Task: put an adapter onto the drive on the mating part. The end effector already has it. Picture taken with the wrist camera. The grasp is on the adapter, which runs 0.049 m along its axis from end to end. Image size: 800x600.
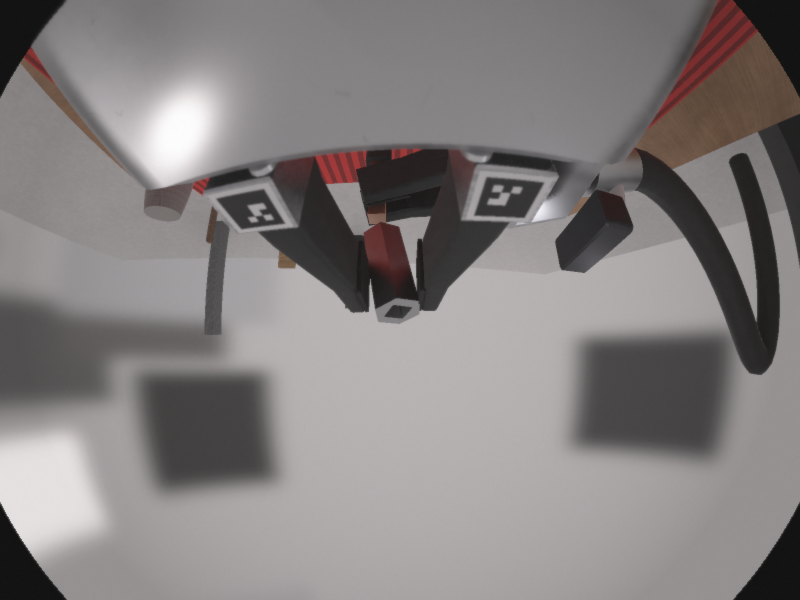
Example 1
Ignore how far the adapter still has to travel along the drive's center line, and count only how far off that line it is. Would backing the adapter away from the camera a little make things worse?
Yes
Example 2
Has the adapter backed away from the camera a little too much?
Yes
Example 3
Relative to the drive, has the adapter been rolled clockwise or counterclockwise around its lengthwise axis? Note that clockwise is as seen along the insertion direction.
Clockwise
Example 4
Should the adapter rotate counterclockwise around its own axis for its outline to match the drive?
Yes
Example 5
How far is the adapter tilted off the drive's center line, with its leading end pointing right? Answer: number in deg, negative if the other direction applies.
-8.5
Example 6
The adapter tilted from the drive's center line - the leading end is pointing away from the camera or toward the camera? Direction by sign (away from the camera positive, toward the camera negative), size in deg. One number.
14.1
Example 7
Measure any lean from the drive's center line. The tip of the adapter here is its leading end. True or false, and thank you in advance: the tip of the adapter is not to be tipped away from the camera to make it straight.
True
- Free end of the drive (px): (376, 218)
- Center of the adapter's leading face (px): (382, 236)
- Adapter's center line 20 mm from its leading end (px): (387, 263)
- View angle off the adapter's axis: 43.6°
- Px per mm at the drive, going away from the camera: 1.1
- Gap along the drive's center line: 9.6 mm
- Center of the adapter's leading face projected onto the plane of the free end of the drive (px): (382, 222)
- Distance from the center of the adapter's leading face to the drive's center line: 4.7 mm
